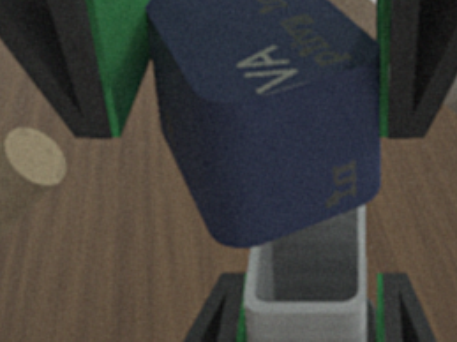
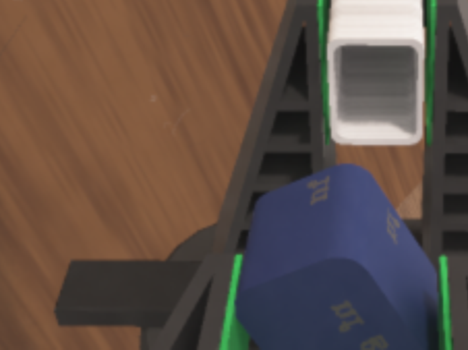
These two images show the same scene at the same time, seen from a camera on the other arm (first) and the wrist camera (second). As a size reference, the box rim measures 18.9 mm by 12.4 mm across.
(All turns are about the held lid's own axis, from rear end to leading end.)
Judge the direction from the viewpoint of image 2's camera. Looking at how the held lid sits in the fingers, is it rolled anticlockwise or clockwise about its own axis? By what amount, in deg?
anticlockwise, 28°
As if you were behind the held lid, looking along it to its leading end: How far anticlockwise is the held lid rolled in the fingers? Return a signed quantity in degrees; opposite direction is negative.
28
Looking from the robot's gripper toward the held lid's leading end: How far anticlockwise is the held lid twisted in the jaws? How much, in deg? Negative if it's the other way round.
28
